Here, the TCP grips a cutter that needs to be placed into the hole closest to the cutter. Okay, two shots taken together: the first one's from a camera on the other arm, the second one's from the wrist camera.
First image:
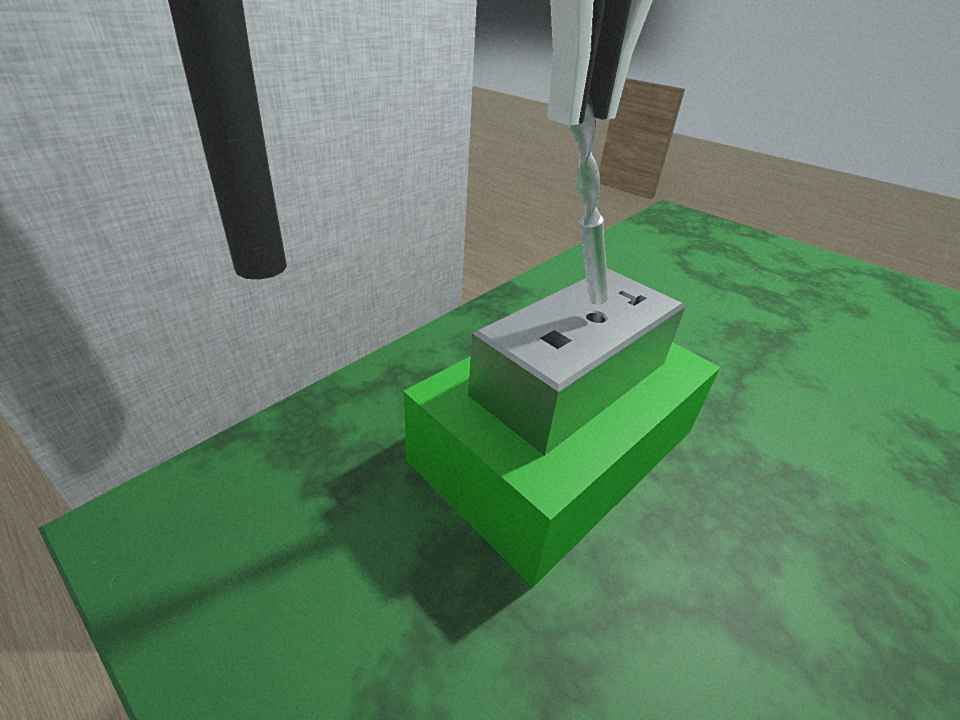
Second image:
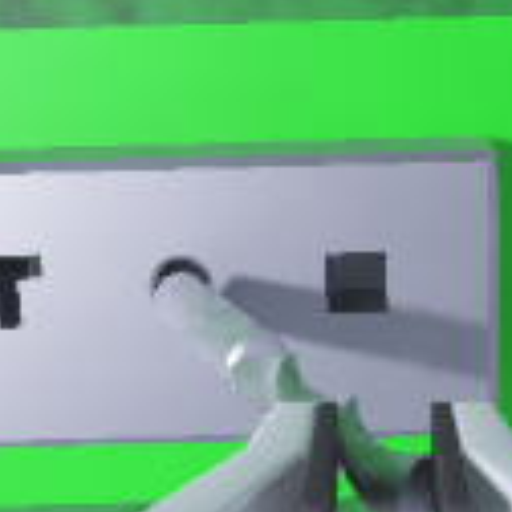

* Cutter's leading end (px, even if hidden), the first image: (598, 299)
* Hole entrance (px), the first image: (595, 316)
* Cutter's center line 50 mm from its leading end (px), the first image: (590, 208)
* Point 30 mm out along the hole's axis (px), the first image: (610, 259)
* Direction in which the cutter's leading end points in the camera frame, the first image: [0.24, 0.63, 0.74]
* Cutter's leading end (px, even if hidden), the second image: (179, 299)
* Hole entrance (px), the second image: (181, 287)
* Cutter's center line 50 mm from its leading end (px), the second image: (270, 375)
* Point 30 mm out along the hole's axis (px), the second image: (155, 319)
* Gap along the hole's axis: 10.0 mm
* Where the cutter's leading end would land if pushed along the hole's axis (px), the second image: (187, 289)
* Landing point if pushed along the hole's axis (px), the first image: (594, 317)
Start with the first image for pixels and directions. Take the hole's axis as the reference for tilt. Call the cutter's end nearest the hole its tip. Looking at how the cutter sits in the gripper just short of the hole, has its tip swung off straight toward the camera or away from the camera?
Its tip has swung 17° away from the camera.
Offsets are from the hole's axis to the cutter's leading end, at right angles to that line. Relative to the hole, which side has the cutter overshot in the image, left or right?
Left
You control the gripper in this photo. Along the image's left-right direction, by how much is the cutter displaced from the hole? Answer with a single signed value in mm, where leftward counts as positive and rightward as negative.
+0.8 mm
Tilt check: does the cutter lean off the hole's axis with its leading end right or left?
Right
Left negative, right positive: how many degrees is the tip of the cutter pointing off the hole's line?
13°
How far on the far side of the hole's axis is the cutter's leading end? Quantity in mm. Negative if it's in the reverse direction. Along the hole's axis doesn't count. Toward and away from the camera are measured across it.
-0.7
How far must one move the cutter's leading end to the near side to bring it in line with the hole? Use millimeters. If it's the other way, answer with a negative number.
-0.7
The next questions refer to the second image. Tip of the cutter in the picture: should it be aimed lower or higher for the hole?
lower
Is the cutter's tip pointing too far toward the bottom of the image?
No
